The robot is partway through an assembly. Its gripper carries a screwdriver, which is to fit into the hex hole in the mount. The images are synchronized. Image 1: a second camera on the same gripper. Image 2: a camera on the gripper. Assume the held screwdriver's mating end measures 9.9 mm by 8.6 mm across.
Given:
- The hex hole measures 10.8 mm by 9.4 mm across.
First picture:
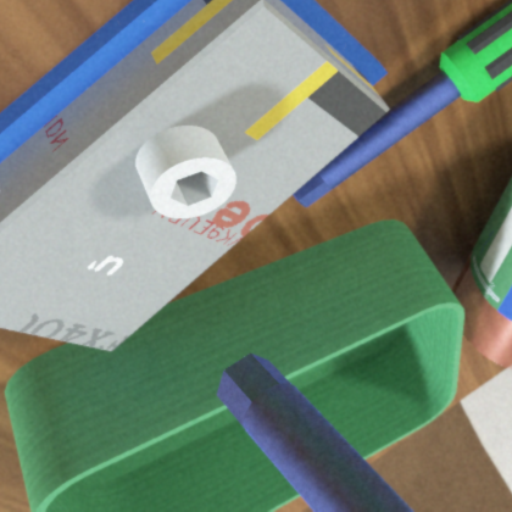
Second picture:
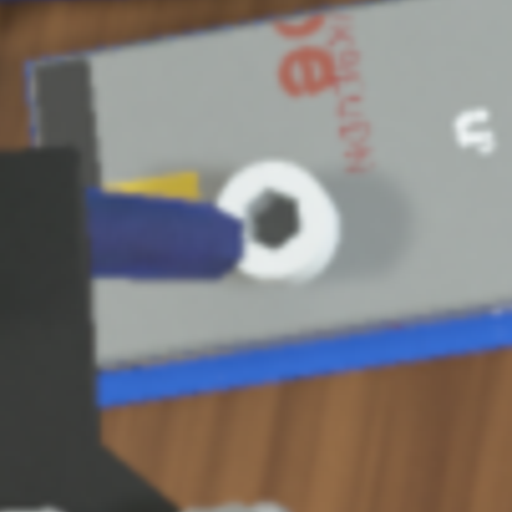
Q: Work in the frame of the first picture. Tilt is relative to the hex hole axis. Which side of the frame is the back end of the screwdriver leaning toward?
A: Right

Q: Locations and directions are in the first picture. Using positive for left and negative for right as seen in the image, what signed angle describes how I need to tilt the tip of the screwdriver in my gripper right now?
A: -12.3°

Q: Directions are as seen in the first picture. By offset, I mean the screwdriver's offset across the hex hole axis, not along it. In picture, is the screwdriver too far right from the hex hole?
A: No

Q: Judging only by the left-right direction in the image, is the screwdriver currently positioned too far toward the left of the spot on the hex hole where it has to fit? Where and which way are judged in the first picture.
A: Yes

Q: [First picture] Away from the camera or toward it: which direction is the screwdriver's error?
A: Toward the camera.

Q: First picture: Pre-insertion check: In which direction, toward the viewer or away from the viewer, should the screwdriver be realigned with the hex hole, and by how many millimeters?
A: Away from the viewer, 10.0 mm

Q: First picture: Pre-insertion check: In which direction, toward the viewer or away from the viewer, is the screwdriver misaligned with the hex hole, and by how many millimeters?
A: Toward the viewer, 10.0 mm

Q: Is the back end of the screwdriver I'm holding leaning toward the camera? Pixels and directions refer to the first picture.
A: Yes.

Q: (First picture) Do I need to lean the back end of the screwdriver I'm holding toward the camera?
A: No.

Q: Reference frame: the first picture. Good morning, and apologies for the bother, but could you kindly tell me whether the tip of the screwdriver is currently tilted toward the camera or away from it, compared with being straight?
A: Away

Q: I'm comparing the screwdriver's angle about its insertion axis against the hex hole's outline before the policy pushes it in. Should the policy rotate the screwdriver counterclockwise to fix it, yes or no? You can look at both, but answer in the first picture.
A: Yes.

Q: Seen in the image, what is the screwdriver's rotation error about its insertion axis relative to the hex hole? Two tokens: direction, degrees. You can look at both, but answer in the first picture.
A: clockwise 3.8
